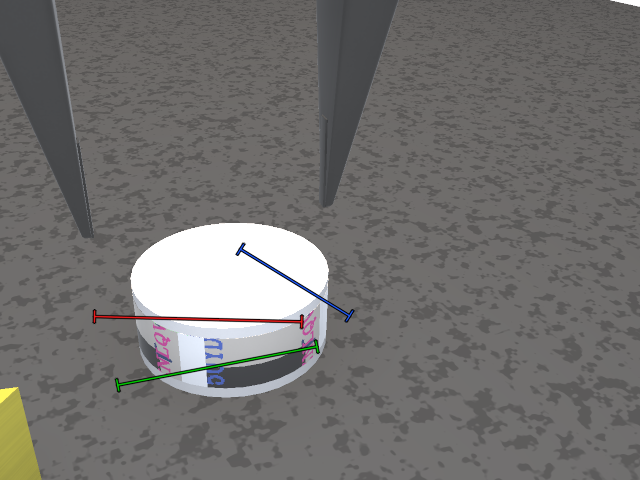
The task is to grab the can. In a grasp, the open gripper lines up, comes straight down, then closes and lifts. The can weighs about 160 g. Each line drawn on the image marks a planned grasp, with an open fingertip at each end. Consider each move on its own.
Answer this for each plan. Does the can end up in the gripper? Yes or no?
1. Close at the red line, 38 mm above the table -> No
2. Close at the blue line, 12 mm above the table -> No
